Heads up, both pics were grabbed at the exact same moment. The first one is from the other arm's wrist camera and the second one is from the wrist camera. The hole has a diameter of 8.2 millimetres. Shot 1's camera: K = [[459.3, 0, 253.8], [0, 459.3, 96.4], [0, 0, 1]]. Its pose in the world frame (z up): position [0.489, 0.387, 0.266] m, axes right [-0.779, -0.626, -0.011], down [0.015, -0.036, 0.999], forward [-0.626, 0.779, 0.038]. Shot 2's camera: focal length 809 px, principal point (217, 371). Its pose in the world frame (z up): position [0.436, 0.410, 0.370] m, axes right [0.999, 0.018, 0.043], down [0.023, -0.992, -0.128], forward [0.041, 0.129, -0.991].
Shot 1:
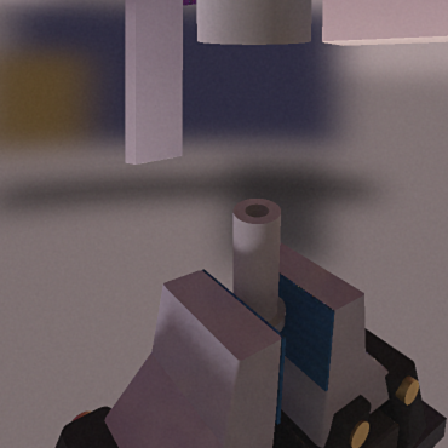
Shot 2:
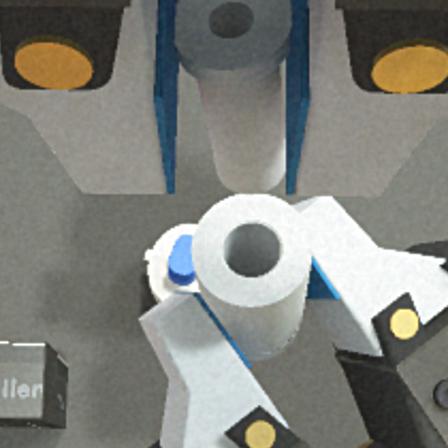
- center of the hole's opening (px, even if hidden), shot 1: (254, 40)
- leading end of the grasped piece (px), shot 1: (257, 210)
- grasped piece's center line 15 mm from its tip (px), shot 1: (255, 288)
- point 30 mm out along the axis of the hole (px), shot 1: (254, 227)
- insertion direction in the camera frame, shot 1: [0.00, -0.98, -0.18]
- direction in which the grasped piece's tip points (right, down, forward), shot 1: [0.01, -0.95, -0.30]
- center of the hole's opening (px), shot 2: (251, 249)
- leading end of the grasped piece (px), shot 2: (251, 164)
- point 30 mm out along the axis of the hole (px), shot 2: (248, 139)
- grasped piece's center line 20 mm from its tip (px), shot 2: (232, 28)
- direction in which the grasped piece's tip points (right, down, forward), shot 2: [0.12, 0.33, 0.94]
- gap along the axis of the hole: 26.7 mm
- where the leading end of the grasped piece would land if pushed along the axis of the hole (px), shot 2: (253, 256)
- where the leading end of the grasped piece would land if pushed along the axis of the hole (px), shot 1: (257, 41)
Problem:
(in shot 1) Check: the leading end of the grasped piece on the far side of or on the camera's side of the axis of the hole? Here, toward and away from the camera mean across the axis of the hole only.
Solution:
camera's side
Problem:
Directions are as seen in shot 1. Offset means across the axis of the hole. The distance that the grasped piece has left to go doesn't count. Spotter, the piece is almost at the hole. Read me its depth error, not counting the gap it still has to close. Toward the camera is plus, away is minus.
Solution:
+1.0 mm
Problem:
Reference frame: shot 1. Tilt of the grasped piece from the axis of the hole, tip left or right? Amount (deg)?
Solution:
right, 1°
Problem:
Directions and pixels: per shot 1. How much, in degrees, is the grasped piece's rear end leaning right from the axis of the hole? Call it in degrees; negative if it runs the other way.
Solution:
-1
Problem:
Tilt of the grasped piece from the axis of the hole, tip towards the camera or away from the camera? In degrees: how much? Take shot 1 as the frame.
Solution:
towards, 7°
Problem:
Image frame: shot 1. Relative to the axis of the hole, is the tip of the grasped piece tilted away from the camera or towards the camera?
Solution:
towards
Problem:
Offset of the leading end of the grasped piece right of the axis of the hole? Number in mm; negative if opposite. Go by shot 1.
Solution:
+0.4
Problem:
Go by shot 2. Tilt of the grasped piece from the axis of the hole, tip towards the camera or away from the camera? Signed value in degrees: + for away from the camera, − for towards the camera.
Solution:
-6
